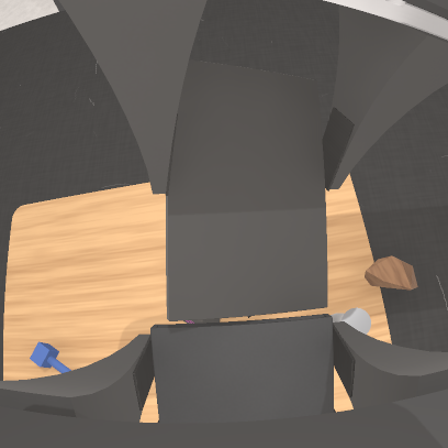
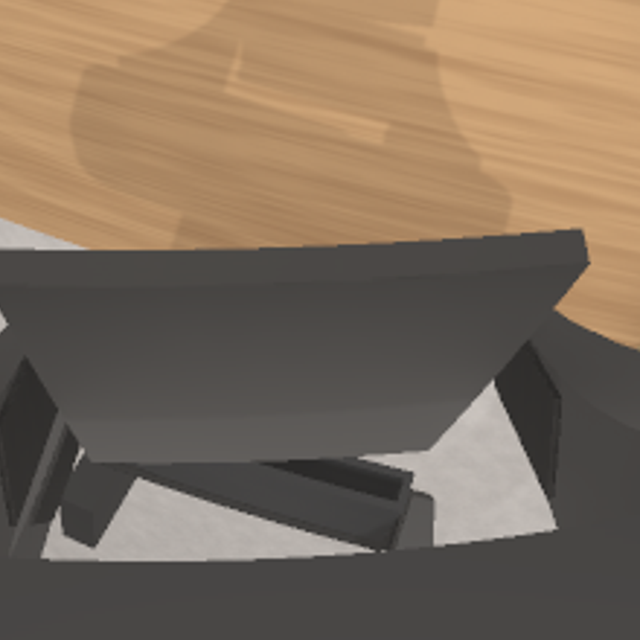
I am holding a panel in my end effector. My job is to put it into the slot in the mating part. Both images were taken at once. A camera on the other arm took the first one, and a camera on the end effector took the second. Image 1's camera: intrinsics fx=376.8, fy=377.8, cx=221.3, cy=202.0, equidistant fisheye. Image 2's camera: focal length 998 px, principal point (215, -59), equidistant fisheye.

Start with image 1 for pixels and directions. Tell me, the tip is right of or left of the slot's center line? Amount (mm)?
3.7 mm right

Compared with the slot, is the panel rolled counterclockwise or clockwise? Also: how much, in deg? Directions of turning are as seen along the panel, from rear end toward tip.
21° counterclockwise

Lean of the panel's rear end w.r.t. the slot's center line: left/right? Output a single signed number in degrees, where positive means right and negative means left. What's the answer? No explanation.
+3

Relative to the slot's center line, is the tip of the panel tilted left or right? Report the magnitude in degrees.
3° left

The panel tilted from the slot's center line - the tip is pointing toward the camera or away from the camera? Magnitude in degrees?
1° away

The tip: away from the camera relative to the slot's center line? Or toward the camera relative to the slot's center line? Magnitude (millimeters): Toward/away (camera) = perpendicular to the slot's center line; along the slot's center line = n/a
0.4 mm toward
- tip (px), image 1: (253, 314)
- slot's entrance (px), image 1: (241, 322)
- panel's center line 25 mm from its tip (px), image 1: (252, 234)
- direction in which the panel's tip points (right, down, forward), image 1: [0.01, 0.99, -0.11]
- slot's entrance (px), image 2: (239, 444)
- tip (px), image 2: (260, 450)
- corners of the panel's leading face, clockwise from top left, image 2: (92, 441), (426, 430), (428, 451), (91, 462)
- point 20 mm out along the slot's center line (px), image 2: (236, 411)
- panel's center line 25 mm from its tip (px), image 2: (267, 414)
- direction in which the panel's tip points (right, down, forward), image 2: [0.01, 0.65, 0.76]
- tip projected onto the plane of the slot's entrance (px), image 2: (260, 454)
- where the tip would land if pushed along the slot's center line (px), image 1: (253, 322)
